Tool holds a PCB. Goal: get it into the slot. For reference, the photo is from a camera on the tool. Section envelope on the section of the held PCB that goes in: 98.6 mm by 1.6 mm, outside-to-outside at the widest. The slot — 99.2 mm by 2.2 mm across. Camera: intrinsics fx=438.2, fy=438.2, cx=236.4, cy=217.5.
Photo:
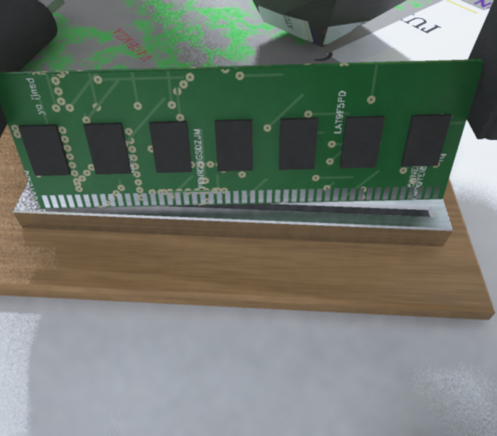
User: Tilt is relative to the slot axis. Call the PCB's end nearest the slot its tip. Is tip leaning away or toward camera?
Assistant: toward
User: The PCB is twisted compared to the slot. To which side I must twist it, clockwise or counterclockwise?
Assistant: Clockwise
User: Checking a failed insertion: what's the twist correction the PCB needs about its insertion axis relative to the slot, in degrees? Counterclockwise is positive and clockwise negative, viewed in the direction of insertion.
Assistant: -4°
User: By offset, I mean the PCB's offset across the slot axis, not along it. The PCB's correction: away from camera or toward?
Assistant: Away from the camera.
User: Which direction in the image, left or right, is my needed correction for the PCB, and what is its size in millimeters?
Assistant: Left, 2.5 mm
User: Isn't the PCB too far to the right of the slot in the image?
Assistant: Yes
